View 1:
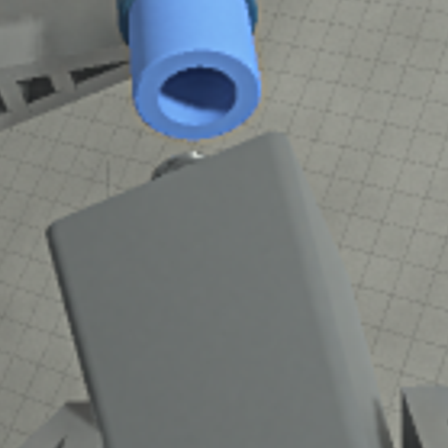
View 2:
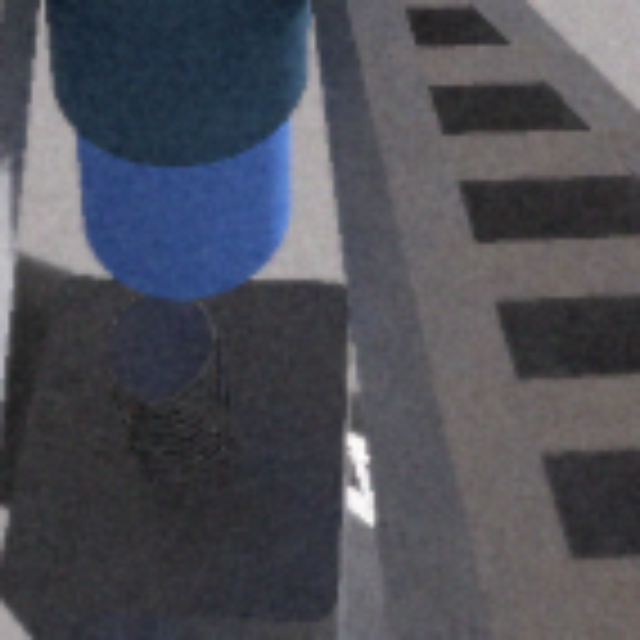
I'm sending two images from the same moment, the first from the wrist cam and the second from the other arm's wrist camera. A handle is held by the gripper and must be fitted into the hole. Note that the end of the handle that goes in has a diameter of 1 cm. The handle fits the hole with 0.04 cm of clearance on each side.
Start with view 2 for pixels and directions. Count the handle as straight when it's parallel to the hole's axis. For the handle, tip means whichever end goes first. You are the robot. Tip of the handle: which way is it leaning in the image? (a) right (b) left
b
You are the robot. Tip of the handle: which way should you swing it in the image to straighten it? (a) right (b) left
a
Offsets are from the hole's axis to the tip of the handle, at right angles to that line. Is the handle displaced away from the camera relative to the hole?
No
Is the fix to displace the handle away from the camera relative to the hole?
Yes
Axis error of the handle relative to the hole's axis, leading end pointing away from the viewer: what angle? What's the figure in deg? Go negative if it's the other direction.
-6.5
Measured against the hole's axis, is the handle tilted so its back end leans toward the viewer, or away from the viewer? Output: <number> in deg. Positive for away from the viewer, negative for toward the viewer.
6.5
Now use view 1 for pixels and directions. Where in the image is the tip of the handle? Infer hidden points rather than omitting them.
[186, 180]
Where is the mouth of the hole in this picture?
[197, 96]
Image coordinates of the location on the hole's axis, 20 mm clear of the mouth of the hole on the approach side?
[211, 207]
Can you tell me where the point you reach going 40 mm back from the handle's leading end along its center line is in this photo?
[250, 423]
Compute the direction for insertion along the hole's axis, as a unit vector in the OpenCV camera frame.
[-0.16, -0.71, 0.68]
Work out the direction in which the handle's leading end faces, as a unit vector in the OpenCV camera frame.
[-0.26, -0.61, 0.75]
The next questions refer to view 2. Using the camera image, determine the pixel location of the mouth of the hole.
[186, 210]
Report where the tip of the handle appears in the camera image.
[159, 342]
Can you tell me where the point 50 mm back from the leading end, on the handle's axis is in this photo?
[229, 604]
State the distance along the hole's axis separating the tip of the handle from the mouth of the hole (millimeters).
12.2 mm
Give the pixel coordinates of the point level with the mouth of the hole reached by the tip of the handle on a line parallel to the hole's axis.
[153, 244]
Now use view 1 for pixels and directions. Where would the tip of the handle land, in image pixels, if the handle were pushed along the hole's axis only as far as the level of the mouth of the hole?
[179, 115]
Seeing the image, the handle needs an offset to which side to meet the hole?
The right
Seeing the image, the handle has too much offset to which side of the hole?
The left
